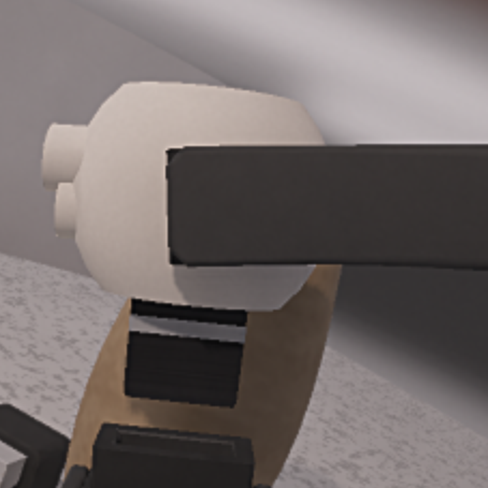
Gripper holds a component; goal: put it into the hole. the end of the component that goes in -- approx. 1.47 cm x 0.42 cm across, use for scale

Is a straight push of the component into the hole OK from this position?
Yes. It's lined up and straight, so slide it straight in.
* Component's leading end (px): (179, 398)
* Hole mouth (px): (175, 442)
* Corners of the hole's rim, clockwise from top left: (119, 430), (232, 442), (233, 455), (115, 442)
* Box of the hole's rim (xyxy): [115, 430, 233, 455]
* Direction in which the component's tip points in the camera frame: [-0.11, 0.97, 0.22]
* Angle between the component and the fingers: 82°
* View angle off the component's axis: 74°
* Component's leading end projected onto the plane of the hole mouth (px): (175, 442)
